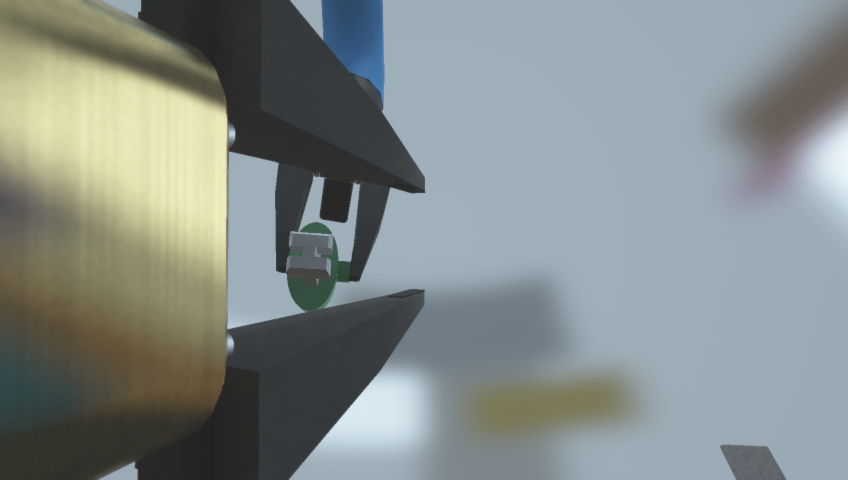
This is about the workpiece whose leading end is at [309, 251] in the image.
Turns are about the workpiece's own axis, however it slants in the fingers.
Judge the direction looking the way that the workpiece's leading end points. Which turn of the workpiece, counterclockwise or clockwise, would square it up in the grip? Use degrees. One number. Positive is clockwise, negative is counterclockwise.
-4
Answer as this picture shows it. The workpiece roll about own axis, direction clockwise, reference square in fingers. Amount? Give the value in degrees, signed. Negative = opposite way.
-4
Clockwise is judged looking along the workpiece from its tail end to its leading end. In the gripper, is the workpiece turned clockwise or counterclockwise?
Clockwise
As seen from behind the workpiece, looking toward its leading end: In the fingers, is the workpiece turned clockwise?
Yes
